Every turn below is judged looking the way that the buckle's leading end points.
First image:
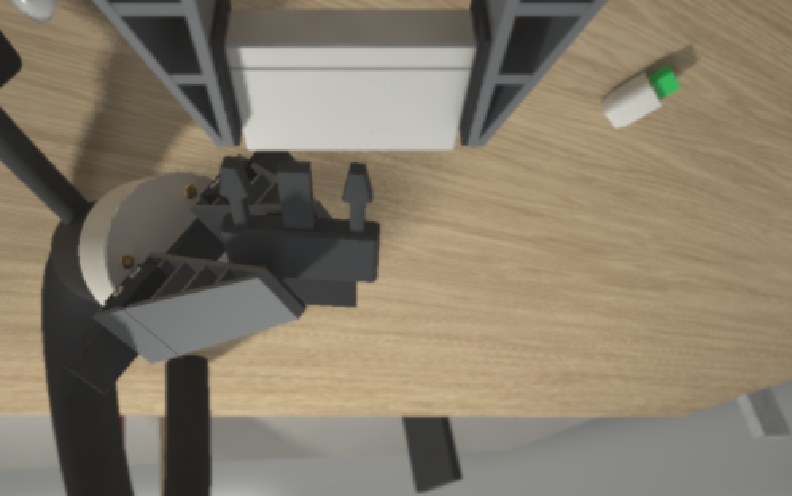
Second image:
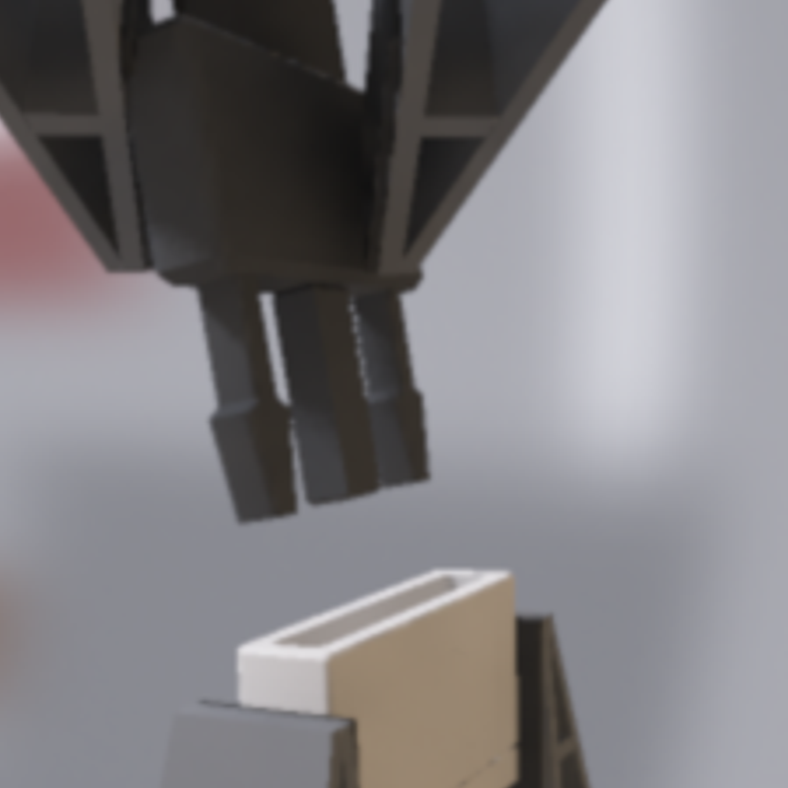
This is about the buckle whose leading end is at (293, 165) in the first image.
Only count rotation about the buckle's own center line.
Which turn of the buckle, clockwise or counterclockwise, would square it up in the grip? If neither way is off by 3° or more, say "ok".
counterclockwise
